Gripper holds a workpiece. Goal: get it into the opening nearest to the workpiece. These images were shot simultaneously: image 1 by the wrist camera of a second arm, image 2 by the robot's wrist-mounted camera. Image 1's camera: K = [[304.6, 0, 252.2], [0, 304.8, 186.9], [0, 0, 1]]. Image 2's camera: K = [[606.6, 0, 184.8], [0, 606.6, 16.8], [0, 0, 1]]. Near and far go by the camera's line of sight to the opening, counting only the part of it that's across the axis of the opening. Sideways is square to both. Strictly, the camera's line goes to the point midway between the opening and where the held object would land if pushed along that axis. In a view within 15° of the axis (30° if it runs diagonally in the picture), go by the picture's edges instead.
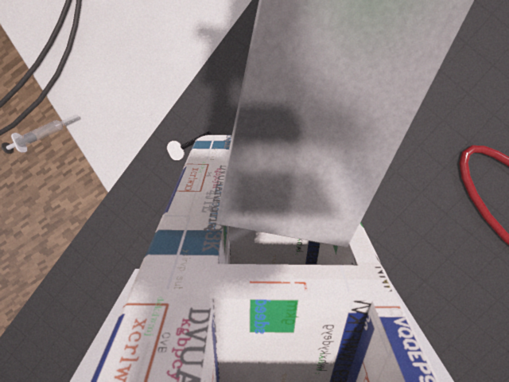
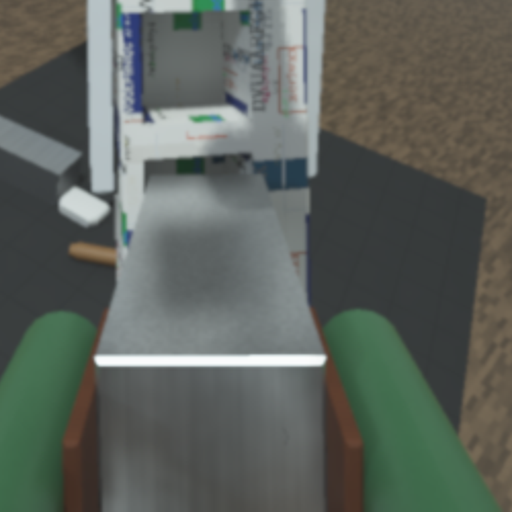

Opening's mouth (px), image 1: [282, 221]
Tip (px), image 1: [278, 200]
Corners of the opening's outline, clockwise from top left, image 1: [227, 190], [328, 191], [358, 265], [217, 263]
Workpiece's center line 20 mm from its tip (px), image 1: [300, 131]
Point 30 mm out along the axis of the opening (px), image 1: [291, 110]
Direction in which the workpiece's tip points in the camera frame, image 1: [-0.22, 0.83, 0.51]
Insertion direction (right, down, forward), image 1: [-0.01, 0.86, 0.51]
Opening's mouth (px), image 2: [199, 210]
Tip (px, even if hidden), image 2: [207, 229]
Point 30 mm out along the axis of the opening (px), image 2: [225, 254]
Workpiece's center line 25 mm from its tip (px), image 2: [207, 269]
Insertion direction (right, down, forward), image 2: [-0.18, -0.03, 0.98]
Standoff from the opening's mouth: 4.4 mm
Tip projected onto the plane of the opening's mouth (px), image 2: [203, 223]
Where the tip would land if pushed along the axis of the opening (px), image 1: [277, 213]
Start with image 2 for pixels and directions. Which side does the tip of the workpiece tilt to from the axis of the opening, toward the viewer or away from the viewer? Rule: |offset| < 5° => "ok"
Away
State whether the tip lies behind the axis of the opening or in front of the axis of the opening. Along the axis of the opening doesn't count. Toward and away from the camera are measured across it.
Behind
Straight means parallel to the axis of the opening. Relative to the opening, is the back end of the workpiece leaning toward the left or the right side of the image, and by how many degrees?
Toward the left side, 10 degrees
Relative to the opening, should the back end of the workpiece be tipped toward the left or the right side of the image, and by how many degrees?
Toward the right side, 10 degrees
